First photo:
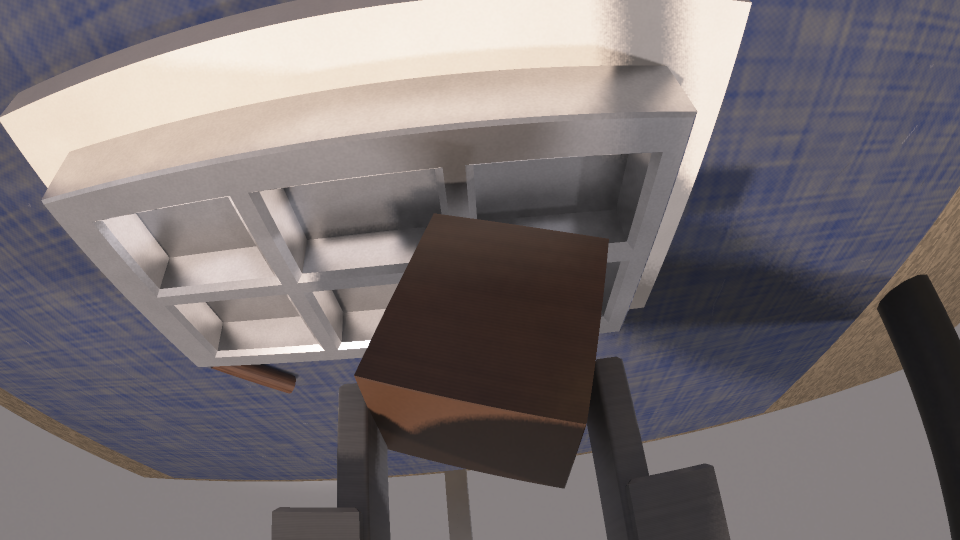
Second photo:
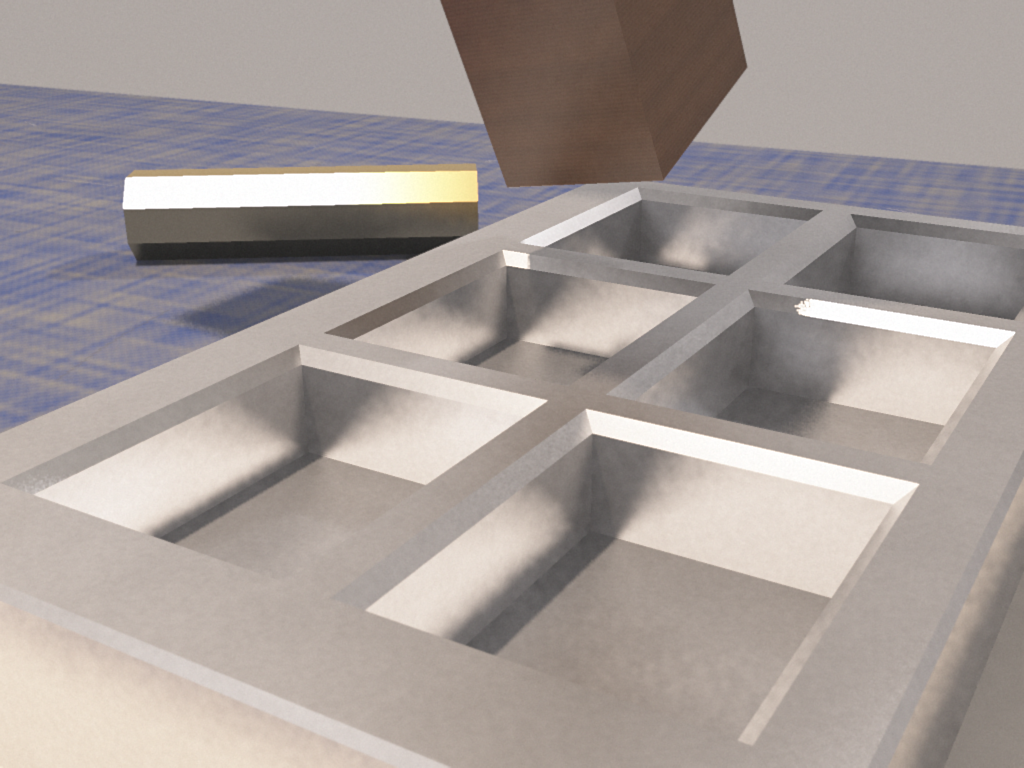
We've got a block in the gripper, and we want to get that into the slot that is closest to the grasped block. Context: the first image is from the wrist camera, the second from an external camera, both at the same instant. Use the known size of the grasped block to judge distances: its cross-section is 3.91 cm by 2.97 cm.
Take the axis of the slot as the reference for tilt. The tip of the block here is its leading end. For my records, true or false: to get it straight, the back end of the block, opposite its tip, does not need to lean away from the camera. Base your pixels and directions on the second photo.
False

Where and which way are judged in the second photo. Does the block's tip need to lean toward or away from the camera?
It needs to lean toward the camera.

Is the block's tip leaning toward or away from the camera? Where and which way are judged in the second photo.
It's leaning away from the camera.

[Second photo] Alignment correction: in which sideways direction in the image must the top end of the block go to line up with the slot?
Right

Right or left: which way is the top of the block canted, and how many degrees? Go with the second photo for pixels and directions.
Left, 16 degrees

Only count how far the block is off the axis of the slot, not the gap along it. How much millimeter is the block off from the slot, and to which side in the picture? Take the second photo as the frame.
9.2 mm to the left

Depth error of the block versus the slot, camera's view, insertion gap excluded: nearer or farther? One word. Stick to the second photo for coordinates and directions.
nearer

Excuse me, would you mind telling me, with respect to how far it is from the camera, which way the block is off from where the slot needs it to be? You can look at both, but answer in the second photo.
Too near the camera

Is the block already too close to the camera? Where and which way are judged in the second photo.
Yes
